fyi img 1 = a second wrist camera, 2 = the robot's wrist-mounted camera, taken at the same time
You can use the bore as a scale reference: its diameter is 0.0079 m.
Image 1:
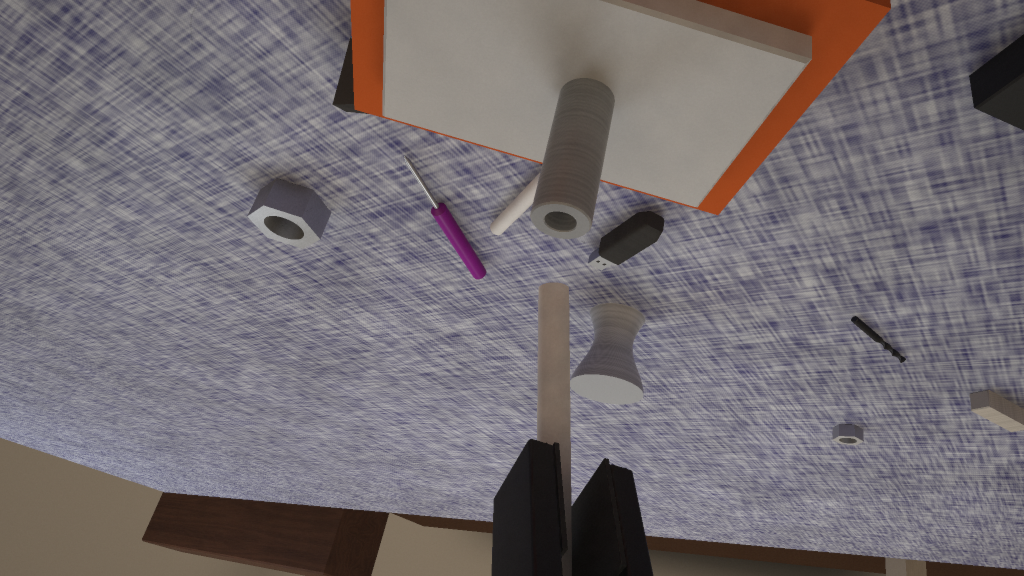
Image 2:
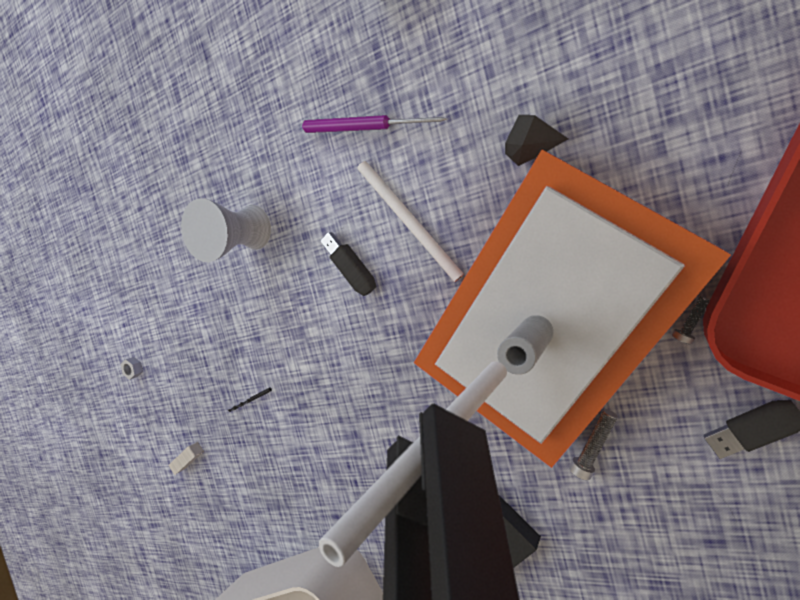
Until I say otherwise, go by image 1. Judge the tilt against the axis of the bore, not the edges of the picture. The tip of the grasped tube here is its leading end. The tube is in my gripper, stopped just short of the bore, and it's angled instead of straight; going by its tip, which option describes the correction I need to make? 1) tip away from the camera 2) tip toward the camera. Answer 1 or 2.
1
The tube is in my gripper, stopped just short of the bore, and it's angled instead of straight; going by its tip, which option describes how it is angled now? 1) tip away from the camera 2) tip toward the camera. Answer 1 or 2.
2
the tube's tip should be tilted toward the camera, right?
no
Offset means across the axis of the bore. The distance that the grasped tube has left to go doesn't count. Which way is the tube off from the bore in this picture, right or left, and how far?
Right, 1.7 mm
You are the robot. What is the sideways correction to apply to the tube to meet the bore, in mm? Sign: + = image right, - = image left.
-1.7 mm
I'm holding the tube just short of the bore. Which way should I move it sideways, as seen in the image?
Left.
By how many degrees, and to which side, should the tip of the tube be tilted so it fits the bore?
11° to the right
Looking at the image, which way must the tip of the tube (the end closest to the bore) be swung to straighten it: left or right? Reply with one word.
right
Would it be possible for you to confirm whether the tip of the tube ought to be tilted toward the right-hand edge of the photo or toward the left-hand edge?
It ought to be tilted toward the right-hand edge.
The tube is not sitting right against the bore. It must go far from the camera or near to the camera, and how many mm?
Near to the camera, by 2.2 mm.
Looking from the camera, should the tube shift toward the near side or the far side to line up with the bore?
Near side
